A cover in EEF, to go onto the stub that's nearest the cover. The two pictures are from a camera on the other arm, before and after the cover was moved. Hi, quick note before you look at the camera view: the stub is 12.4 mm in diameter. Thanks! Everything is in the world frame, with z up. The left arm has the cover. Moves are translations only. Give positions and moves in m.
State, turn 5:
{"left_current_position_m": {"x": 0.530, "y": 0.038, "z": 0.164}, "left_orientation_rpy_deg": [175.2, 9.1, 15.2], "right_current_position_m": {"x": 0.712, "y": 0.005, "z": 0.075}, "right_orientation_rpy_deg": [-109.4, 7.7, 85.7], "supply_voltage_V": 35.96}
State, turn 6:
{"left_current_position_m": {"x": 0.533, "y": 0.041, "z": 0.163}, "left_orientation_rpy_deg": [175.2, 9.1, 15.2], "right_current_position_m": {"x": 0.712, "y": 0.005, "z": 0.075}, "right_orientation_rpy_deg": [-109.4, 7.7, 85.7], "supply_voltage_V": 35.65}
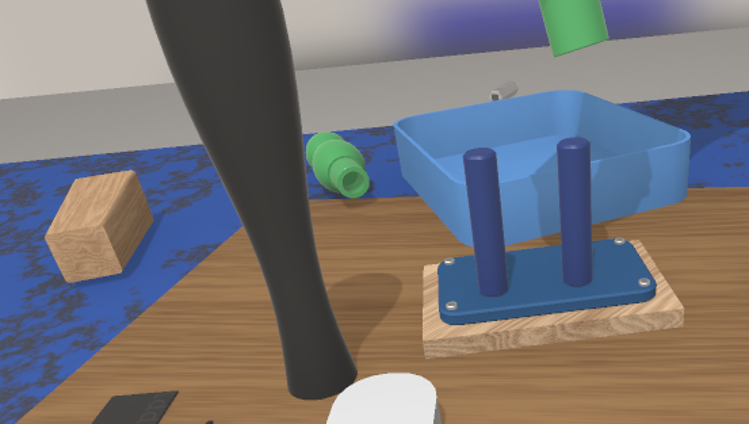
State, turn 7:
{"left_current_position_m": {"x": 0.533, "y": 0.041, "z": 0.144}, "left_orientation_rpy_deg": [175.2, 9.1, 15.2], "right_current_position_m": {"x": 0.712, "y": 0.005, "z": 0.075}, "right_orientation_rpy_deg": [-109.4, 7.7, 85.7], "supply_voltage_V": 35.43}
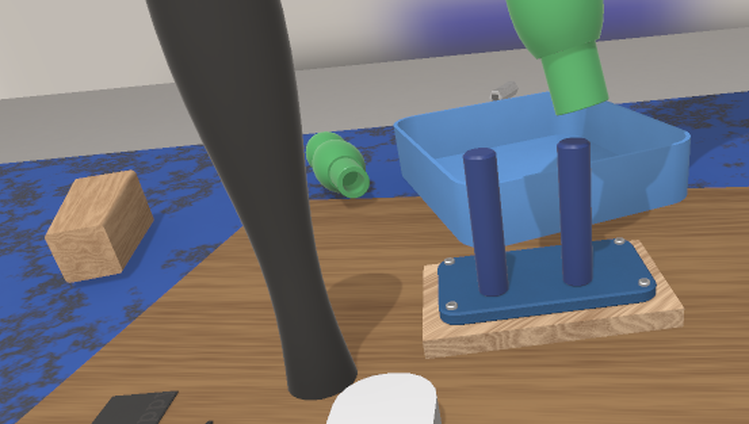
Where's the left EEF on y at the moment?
0.041 m
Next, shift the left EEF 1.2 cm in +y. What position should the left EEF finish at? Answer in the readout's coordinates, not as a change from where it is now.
{"x": 0.533, "y": 0.053, "z": 0.144}
